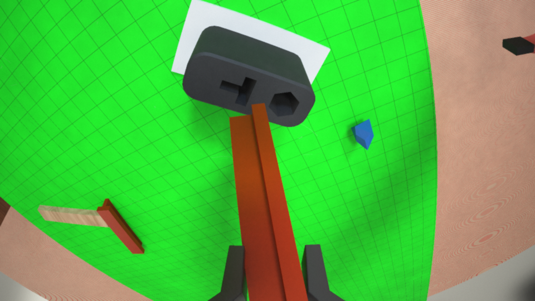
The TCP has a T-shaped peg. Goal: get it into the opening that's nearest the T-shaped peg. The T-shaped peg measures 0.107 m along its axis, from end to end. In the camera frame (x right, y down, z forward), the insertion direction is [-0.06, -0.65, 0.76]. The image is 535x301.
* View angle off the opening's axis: 29°
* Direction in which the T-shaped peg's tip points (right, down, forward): [-0.15, -0.74, 0.65]

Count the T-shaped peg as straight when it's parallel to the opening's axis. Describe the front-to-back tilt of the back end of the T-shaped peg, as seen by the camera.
Leaning away from the camera

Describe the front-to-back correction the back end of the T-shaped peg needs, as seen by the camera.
Leaning toward the camera
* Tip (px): (247, 118)
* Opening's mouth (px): (236, 89)

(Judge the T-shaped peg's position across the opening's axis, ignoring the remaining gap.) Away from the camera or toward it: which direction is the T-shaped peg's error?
Away from the camera.

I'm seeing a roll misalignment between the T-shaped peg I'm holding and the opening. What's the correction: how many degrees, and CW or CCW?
25° CW

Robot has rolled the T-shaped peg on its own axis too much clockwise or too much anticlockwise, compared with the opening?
anticlockwise
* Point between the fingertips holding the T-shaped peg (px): (274, 255)
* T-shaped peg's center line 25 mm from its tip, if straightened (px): (247, 147)

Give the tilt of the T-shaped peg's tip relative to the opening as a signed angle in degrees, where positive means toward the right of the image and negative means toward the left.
-6°

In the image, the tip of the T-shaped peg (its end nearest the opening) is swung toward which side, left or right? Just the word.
left
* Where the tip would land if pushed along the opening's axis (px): (247, 94)
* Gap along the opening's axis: 28.1 mm

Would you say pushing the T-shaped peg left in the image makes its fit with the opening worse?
No
